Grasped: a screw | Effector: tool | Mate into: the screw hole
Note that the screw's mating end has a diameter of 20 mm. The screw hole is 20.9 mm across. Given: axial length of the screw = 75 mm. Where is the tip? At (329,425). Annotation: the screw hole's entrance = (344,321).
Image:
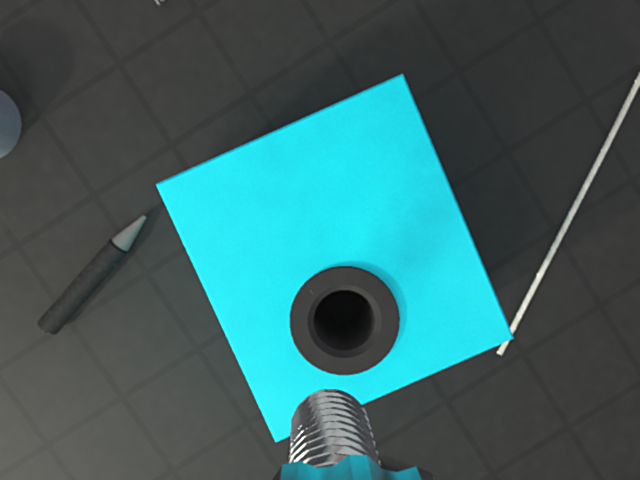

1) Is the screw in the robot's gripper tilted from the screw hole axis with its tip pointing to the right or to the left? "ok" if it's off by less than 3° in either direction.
ok
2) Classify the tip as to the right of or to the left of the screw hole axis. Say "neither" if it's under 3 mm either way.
Left
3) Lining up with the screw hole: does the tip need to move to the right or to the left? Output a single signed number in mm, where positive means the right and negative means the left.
9
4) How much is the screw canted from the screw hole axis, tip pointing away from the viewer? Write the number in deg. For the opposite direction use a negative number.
0
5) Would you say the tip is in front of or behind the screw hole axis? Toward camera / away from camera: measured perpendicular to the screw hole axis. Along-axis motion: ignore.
Behind
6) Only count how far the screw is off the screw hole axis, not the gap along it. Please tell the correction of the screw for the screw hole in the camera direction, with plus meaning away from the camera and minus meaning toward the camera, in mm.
-16 mm
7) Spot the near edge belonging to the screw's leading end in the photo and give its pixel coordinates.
(324,390)
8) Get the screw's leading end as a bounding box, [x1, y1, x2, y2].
[293, 390, 365, 459]
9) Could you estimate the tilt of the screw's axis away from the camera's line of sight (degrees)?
26°
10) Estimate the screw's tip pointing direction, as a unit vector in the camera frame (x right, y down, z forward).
[-0.01, -0.06, 1.00]
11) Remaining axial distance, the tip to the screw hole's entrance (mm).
Can't tell exactly when looking along the axis: about 34 to 50 mm. A side view would settle it.
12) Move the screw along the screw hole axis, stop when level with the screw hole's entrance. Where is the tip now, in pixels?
(325,370)
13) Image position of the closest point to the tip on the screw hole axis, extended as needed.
(355,359)
